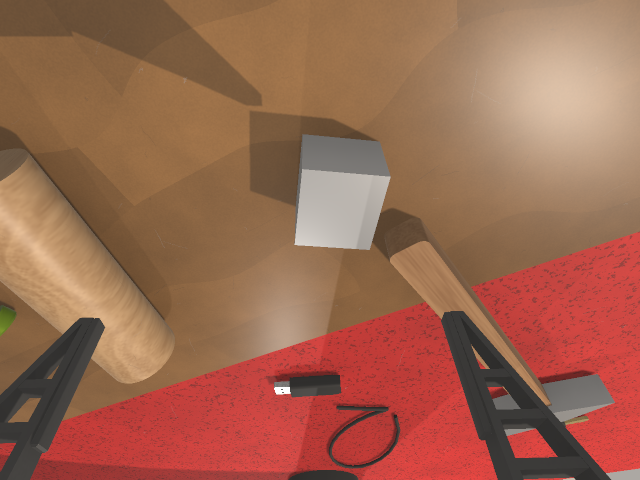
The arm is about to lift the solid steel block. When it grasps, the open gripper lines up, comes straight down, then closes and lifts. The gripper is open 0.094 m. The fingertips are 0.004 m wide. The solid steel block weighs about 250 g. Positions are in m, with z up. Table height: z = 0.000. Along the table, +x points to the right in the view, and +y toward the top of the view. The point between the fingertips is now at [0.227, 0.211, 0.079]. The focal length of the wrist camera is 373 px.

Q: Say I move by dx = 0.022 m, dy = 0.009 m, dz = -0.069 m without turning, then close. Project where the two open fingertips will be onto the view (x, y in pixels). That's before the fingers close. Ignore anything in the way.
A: [220, 161] and [454, 160]

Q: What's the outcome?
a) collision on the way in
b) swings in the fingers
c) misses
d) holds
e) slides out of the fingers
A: d
